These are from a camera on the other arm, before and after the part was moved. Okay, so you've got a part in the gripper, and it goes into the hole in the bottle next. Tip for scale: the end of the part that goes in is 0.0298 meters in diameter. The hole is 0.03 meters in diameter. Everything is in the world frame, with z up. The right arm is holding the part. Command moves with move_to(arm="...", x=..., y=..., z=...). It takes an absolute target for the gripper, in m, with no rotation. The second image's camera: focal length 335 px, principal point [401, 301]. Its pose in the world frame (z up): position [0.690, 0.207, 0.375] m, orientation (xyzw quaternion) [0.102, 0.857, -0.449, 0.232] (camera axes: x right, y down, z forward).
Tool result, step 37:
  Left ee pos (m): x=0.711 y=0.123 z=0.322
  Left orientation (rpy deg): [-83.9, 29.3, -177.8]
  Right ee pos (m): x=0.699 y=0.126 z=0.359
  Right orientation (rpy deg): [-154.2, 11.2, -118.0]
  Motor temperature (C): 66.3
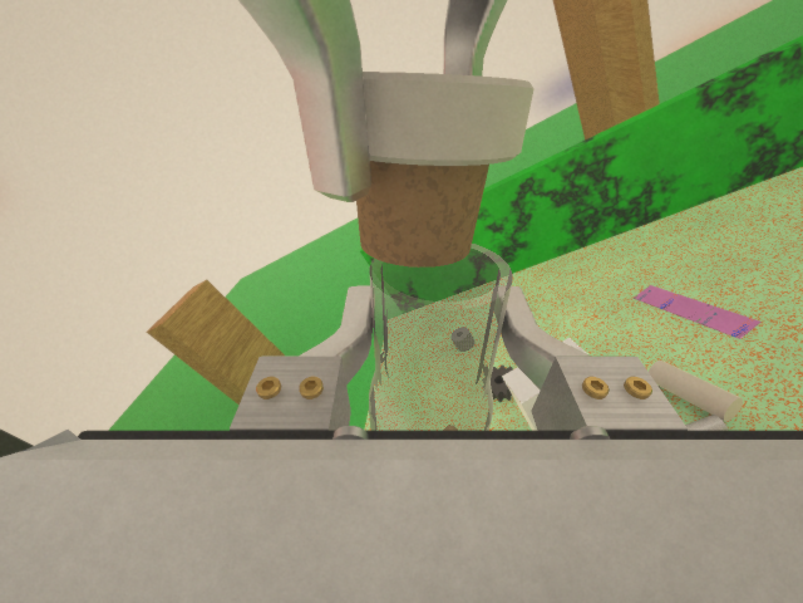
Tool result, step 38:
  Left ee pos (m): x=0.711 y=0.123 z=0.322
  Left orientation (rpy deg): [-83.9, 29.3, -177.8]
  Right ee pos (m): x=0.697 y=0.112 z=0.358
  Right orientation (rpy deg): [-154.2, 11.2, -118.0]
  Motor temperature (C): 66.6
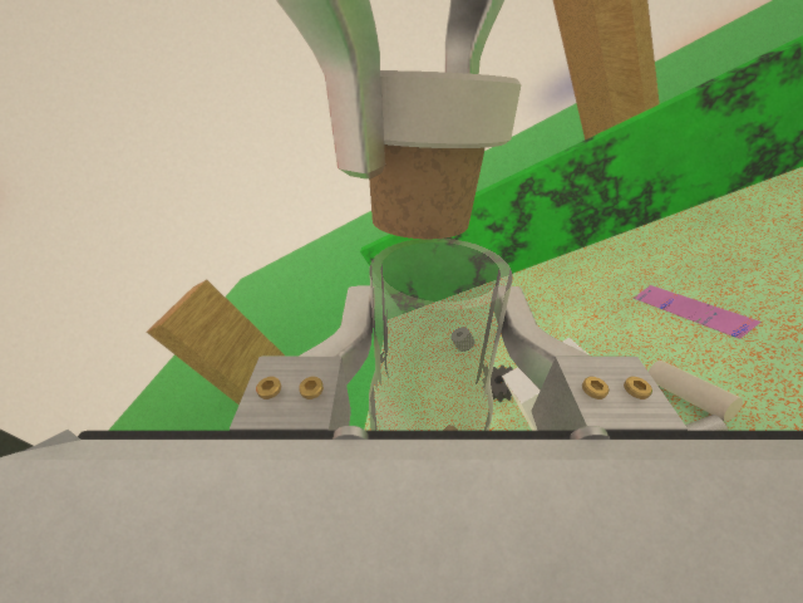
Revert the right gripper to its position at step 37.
move_to(arm="right", x=0.699, y=0.126, z=0.359)
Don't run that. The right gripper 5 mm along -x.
move_to(arm="right", x=0.692, y=0.112, z=0.358)
